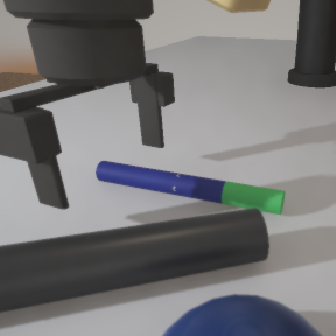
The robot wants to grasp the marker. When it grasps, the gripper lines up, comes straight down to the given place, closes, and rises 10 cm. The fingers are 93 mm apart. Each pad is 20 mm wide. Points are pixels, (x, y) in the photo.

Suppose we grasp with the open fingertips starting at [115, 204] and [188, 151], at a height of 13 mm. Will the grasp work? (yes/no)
no
